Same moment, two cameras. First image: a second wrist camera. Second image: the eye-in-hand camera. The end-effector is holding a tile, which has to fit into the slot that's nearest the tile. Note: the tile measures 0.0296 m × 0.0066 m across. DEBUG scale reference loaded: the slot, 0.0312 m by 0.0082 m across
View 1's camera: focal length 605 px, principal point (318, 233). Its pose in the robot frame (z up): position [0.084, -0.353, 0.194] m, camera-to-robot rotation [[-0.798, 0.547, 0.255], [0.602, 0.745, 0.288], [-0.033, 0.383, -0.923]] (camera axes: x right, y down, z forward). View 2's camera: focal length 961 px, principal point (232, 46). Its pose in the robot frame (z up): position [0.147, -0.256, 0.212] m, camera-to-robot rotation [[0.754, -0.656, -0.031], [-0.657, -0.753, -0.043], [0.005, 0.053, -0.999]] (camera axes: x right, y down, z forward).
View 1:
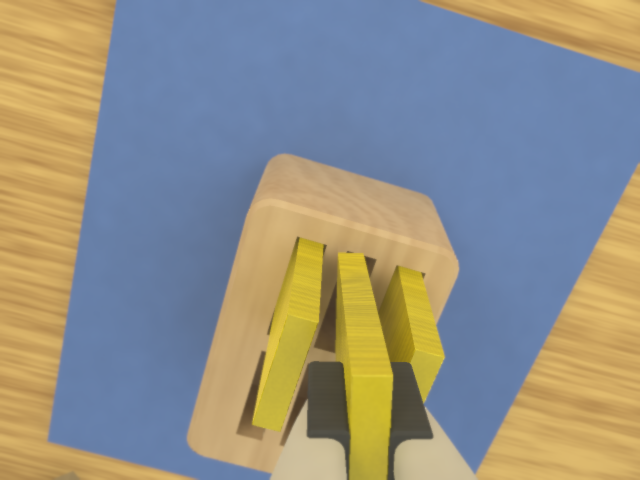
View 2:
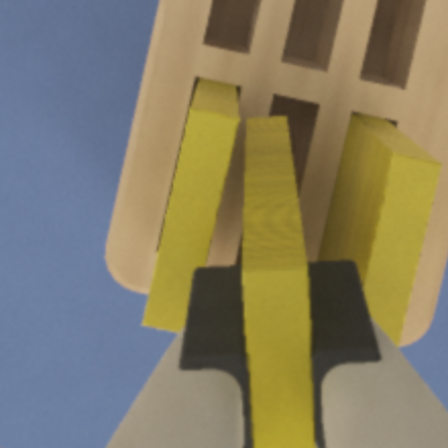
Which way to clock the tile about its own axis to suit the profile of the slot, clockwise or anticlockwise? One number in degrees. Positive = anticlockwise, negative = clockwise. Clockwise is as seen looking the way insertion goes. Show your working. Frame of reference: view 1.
Across its leading end, its midline runs from (336, 305) to (361, 305)
Matched to the slot, that would run from (337, 302) to (360, 308)
So it's rolled about 16° anticlockwise
So: -16
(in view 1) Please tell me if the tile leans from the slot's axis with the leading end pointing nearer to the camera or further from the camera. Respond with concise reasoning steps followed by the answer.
Leading end at (348, 305)
50 mm back along its center line: (362, 410)
If it were straight, that would be at (352, 436)
The difference has a component of 24.0 px nearer to the camera
At about 4.29 px/mm, that's 24.0 / 4.29 = 5.6 mm
Its tail end leans asin(5.6 / 50) = 6° that way, so its leading end points further from the camera
So: further
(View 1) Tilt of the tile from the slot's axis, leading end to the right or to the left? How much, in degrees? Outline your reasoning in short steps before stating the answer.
Leading end at (348, 305)
50 mm back along its center line: (362, 410)
If it were straight, that would be at (352, 436)
The difference has a component of 10.5 px to the right
At about 5.35 px/mm, that's 10.5 / 5.35 = 2.0 mm
Its tail end leans asin(2.0 / 50) = 2° that way, so its leading end points to the left
So: 2° left
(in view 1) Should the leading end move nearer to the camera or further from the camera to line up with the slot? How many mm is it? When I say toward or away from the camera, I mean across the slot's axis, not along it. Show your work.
Leading end at (348, 305), slot at (344, 304)
Gap along the axis ≈ 3.6 mm
Pushed straight in, it lands at (348, 299)
Its miss has a component of 5.6 px nearer to the camera
Scale that way ≈ 3.24 px/mm
Offset = 5.6 / 3.24 = 1.7 mm
So: 1.7 mm further
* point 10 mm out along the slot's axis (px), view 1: (344, 324)
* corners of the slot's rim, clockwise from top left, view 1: (347, 250), (376, 259), (341, 355), (313, 347)
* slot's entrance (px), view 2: (276, 187)
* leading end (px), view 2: (271, 202)
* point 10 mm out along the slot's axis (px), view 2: (279, 199)
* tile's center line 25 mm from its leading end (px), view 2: (274, 260)
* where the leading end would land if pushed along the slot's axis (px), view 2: (270, 197)
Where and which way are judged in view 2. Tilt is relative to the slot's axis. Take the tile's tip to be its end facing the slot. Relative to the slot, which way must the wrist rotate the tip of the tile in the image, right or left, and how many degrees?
Left, 2 degrees
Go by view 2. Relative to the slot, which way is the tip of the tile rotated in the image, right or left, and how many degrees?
Right, 2 degrees
